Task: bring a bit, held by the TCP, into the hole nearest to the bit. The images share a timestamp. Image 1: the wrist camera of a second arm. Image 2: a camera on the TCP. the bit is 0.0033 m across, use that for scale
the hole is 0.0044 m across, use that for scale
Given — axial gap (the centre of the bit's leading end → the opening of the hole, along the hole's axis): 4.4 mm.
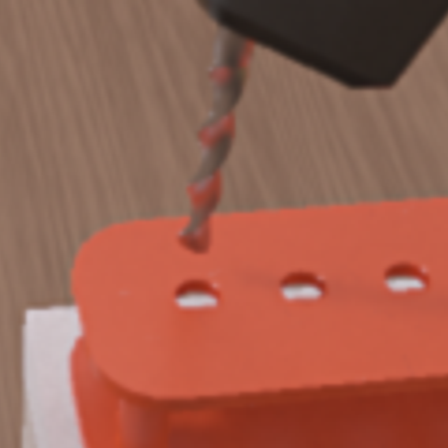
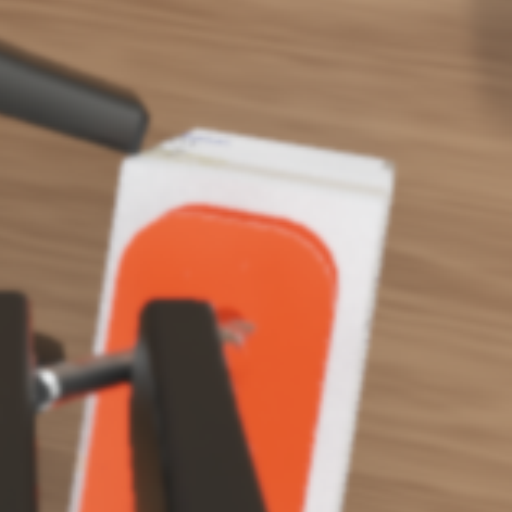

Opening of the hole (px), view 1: (198, 295)
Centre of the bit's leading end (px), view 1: (192, 244)
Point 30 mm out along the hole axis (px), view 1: (228, 37)
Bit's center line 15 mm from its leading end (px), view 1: (211, 150)
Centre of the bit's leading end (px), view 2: (244, 333)
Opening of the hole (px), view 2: (225, 327)
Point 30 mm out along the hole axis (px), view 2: (191, 376)
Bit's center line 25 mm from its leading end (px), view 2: (155, 358)
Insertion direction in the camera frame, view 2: [0.23, 0.00, 0.97]
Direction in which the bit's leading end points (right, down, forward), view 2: [0.45, 0.05, 0.89]
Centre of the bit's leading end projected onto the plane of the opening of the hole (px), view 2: (248, 327)
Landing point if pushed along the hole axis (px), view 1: (188, 278)

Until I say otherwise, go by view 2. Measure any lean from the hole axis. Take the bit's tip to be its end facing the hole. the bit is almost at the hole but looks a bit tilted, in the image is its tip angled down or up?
its tip is angled down.

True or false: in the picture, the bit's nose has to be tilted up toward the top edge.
True

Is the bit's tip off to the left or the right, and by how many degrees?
The right, 14°

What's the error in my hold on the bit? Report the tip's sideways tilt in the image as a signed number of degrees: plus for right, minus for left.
14°

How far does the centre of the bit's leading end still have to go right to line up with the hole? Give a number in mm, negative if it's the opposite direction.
-2.4
